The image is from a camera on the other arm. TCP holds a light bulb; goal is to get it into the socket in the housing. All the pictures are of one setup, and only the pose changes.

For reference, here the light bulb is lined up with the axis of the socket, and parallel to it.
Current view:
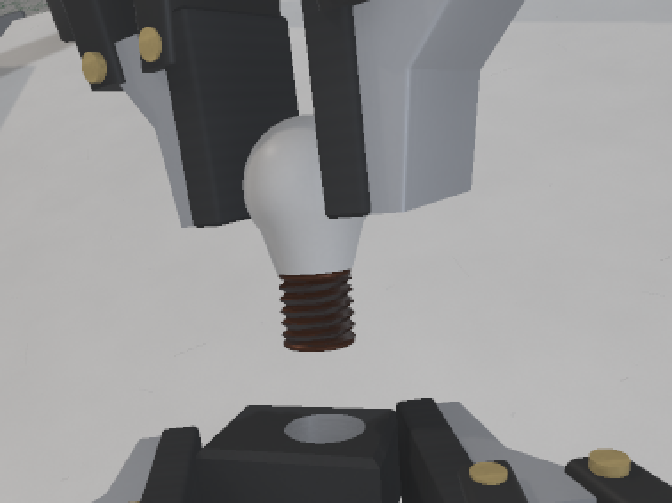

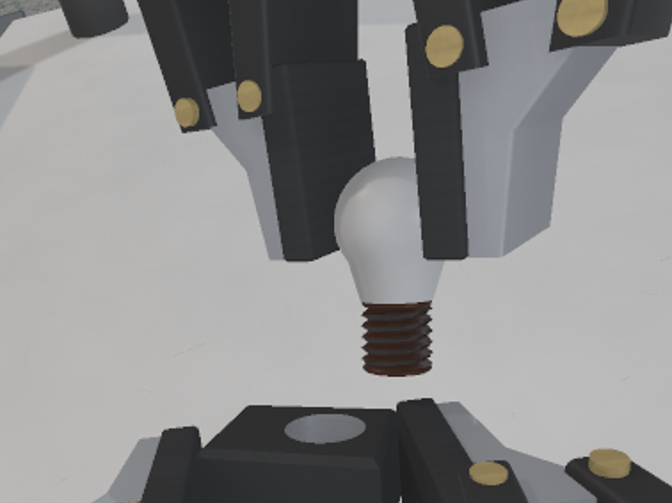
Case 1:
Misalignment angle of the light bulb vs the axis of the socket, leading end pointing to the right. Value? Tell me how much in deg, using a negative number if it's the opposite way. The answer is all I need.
-2
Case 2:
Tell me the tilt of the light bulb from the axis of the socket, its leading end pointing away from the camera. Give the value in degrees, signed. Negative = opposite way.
-3
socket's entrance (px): [324, 427]
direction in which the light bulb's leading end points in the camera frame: [0.05, 0.98, 0.19]

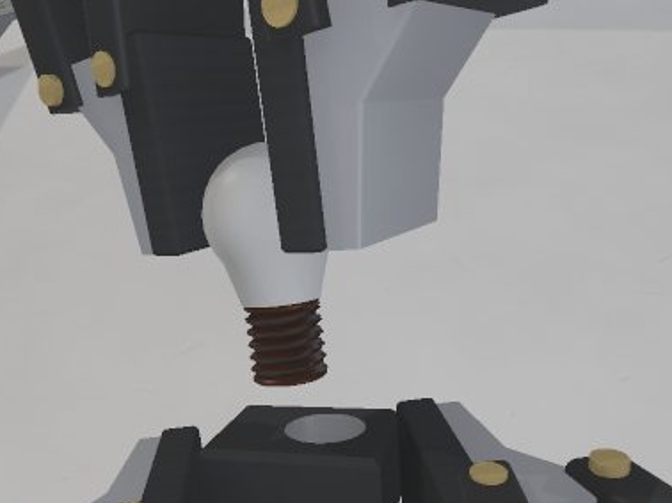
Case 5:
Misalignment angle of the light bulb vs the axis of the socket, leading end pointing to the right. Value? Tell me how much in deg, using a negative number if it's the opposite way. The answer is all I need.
+2
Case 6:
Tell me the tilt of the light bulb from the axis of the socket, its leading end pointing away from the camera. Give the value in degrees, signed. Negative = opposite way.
-2
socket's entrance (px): [324, 427]
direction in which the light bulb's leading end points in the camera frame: [0.13, 0.97, 0.20]
